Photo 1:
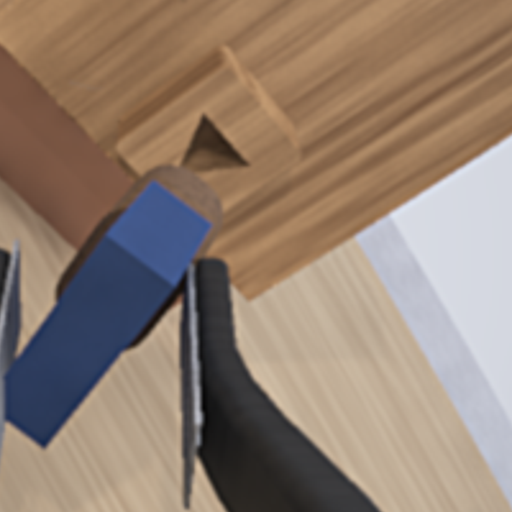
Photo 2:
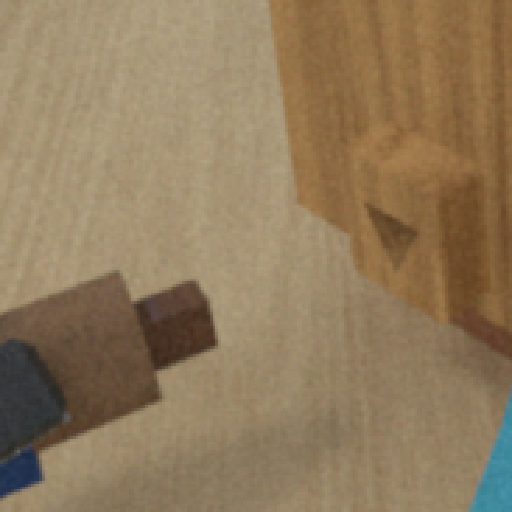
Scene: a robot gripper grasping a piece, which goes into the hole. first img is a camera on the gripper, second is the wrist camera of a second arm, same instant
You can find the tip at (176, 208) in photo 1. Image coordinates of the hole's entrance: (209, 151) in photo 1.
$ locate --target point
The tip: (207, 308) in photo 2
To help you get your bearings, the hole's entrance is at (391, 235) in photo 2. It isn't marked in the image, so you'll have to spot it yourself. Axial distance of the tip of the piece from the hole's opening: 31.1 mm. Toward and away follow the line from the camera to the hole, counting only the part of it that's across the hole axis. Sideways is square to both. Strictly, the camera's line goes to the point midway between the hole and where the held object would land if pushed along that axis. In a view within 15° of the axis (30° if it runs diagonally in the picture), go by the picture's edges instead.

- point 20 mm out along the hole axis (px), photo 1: (215, 208)
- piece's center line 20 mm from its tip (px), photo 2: (82, 358)
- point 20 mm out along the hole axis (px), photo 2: (299, 293)
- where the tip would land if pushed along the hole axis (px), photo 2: (355, 218)
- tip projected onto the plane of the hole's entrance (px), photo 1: (173, 118)
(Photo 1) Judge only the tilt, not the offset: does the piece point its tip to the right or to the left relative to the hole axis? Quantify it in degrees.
right, 14°
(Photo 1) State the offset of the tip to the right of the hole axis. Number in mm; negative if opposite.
-6
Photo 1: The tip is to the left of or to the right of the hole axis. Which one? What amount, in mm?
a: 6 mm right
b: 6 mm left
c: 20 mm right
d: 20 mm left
b
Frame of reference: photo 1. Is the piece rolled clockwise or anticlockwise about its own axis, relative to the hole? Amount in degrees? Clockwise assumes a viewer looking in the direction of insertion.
anticlockwise, 18°
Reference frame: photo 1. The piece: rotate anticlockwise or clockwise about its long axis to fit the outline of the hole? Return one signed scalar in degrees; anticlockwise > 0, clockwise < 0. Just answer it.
-18
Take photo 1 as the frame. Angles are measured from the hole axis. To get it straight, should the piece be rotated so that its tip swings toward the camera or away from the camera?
Toward the camera
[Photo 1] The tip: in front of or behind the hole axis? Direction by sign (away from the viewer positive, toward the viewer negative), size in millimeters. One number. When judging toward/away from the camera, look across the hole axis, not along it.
-8
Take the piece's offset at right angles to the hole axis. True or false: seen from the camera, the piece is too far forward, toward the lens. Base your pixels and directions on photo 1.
True
